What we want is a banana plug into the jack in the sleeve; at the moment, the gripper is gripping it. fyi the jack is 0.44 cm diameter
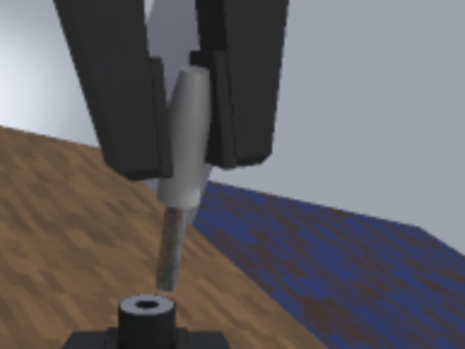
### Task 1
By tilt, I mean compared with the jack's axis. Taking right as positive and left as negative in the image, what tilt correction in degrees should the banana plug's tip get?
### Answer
7°
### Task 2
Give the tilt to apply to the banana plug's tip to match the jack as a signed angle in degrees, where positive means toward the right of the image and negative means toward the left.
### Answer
+7°
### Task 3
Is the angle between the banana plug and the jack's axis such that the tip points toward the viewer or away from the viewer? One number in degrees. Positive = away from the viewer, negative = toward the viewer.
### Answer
+7
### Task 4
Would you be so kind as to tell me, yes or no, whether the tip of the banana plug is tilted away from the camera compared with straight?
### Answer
Yes
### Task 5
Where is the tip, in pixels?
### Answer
(165, 289)
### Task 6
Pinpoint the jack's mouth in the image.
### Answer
(146, 304)
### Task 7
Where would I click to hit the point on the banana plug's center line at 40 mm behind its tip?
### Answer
(193, 79)
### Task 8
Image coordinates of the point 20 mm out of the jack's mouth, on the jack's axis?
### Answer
(146, 199)
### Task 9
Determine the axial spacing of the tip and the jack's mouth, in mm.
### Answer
3 mm
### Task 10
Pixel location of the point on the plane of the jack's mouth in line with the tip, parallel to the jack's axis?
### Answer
(165, 302)
